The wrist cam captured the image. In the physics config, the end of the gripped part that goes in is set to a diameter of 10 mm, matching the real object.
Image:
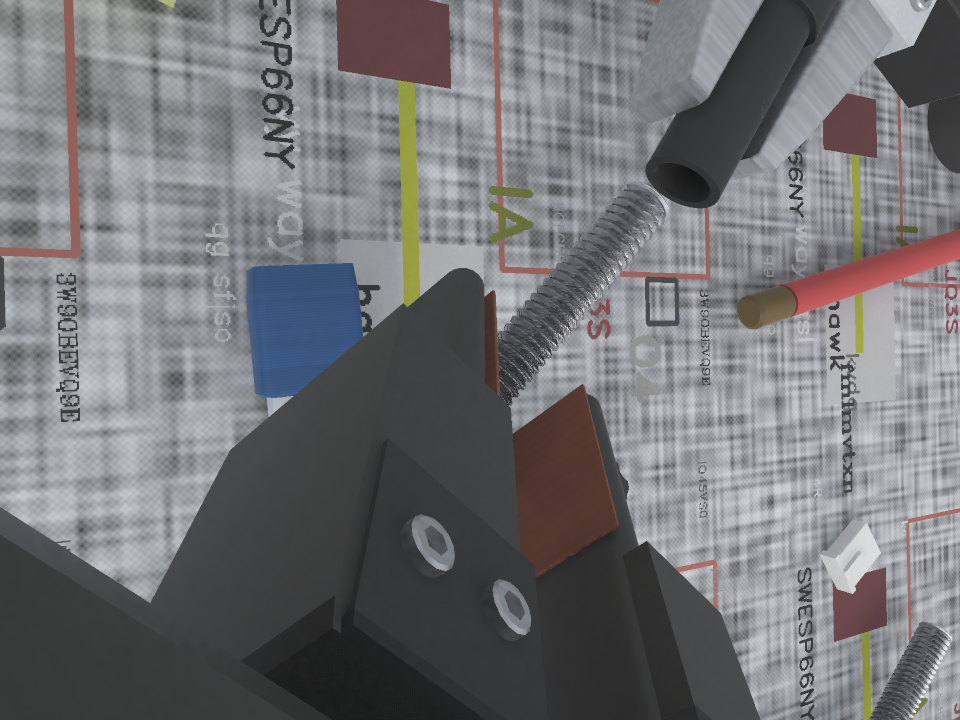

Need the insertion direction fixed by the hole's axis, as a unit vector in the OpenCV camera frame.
[0.50, -0.84, 0.19]
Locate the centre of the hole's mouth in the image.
(681, 183)
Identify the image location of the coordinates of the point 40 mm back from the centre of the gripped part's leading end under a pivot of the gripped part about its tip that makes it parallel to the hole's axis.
(539, 389)
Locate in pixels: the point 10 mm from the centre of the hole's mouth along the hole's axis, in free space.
(656, 227)
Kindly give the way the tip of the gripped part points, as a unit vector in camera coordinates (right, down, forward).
[0.64, -0.75, 0.18]
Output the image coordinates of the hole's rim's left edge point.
(655, 169)
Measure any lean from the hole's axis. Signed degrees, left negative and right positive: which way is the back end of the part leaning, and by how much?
-10°
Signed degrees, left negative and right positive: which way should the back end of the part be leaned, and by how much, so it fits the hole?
+10°
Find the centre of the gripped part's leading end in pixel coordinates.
(647, 200)
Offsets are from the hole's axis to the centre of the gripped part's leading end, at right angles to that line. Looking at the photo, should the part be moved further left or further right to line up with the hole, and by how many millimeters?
Further right, 4 mm
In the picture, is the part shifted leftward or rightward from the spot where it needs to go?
It's shifted leftward.
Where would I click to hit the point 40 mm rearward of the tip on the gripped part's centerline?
(506, 366)
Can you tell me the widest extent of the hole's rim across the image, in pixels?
61 px
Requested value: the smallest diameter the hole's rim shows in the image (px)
32 px
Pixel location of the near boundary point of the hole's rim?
(690, 168)
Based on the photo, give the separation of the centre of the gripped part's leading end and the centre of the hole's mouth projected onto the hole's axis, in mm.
7 mm
